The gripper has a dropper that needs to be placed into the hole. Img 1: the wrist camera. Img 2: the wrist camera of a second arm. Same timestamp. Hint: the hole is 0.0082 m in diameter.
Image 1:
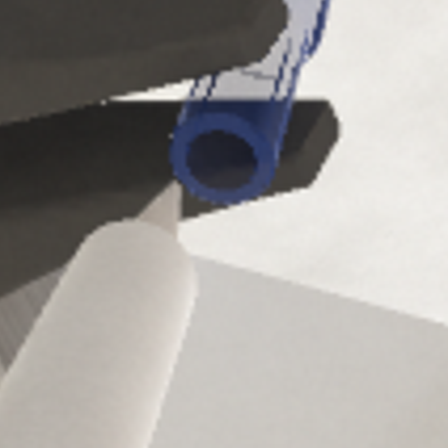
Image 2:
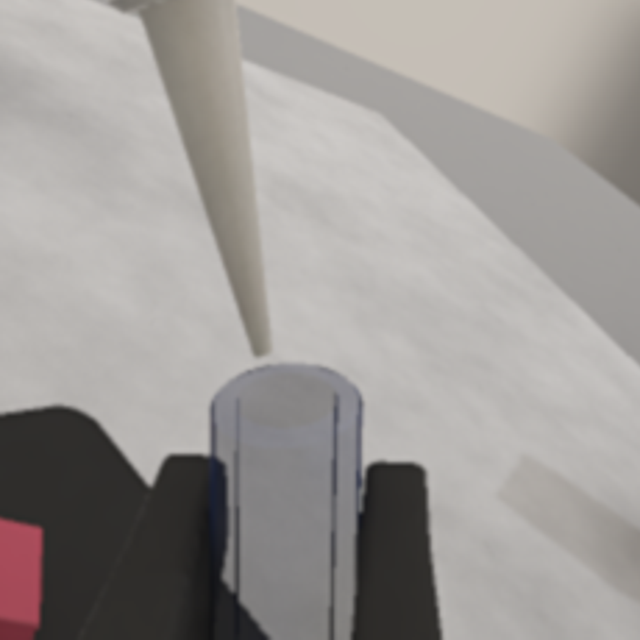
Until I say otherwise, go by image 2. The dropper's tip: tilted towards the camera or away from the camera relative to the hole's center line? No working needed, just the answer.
towards
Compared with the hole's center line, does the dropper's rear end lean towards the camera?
no
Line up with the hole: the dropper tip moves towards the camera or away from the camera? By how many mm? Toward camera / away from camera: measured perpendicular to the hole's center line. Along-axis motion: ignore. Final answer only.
away, 3.7 mm
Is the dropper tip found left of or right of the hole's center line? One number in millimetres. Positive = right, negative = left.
-1.9
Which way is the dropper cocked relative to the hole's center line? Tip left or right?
right
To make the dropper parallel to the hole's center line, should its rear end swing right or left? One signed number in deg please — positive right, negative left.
13
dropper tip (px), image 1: (174, 188)
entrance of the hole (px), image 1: (221, 160)
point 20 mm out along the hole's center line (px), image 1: (186, 269)
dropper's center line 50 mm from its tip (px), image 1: (90, 378)
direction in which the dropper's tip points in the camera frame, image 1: [0.12, -0.09, 0.99]
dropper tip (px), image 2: (263, 353)
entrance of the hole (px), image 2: (287, 399)
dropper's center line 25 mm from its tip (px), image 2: (194, 36)
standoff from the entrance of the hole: 6.0 mm
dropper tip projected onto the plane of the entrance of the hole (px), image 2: (262, 426)
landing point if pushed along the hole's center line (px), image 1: (185, 159)
